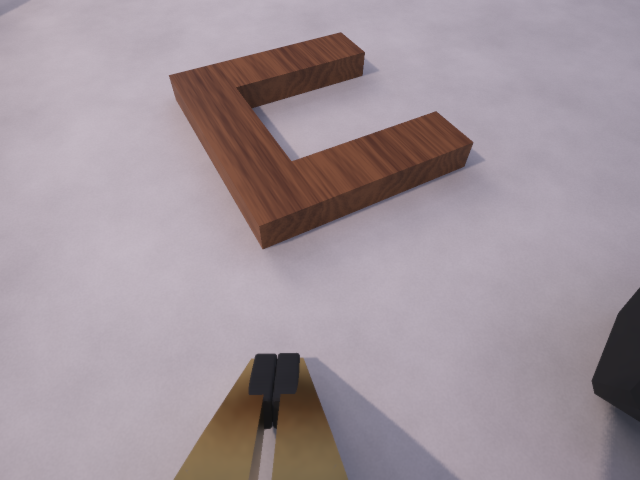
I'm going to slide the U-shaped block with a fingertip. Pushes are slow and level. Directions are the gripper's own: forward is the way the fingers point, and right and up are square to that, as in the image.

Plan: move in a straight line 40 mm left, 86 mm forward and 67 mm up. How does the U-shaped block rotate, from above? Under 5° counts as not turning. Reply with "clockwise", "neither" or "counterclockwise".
neither
